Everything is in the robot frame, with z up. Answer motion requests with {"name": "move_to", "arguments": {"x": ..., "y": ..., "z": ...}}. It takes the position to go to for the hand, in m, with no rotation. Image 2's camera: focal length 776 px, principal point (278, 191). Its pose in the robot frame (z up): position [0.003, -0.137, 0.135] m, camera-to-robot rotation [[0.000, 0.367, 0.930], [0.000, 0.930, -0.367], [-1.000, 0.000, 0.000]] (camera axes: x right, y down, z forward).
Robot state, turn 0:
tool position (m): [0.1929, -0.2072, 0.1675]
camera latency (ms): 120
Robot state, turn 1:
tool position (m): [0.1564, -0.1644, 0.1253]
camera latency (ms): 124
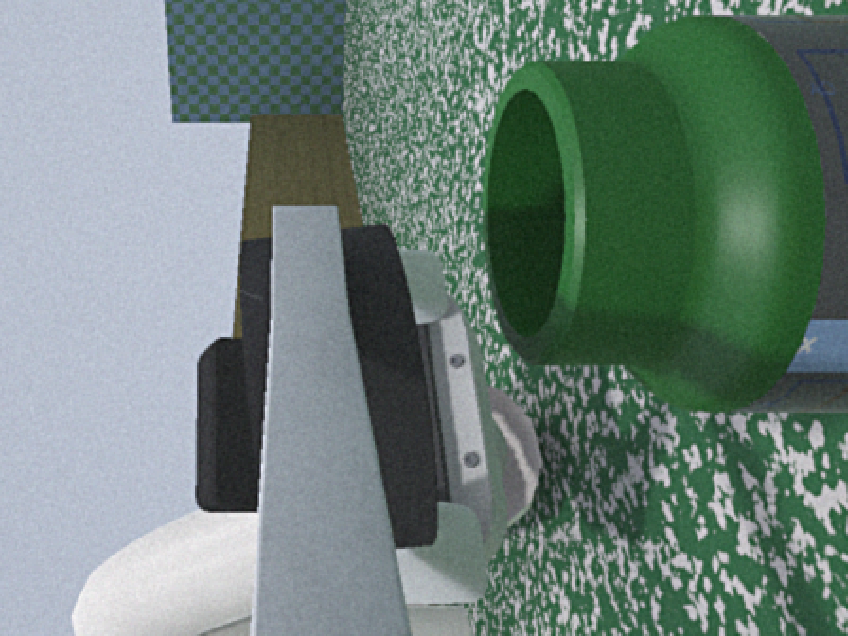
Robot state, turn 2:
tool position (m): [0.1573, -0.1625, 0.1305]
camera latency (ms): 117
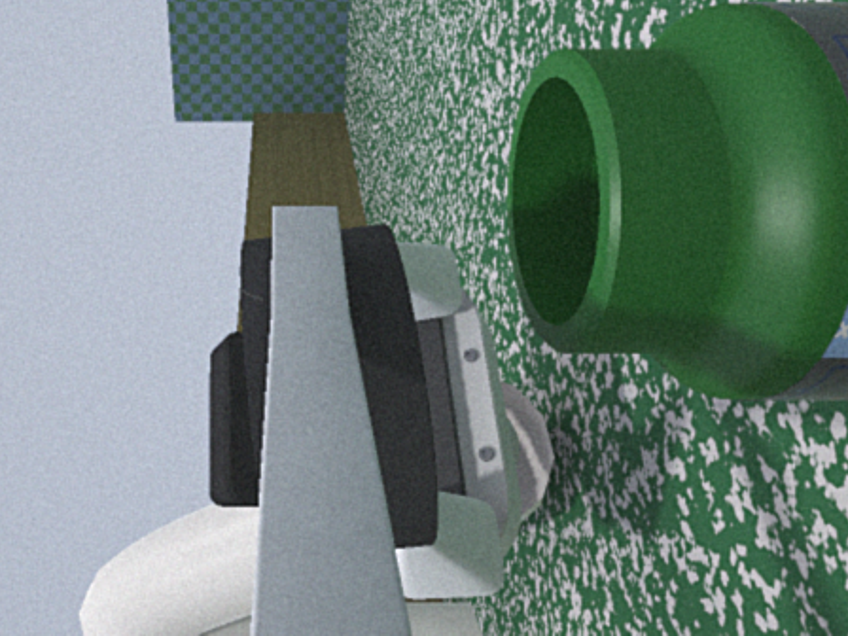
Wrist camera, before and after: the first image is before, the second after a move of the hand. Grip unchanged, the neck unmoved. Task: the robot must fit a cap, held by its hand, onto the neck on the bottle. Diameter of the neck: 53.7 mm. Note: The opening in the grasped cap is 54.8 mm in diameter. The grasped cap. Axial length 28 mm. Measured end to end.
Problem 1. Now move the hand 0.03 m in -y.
{"name": "move_to", "arguments": {"x": 0.1573, "y": -0.1925, "z": 0.1305}}
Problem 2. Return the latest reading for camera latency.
117 ms
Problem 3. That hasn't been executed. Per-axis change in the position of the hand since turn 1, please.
[0.0009, 0.0019, 0.0052]
